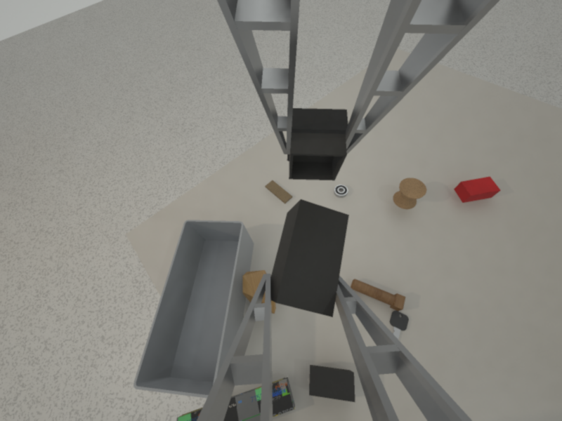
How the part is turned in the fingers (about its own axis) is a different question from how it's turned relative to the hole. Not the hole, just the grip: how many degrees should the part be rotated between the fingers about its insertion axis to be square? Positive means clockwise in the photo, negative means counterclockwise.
-14°
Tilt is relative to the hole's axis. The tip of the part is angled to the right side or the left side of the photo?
It is angled to the right side.
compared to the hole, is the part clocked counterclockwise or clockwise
clockwise
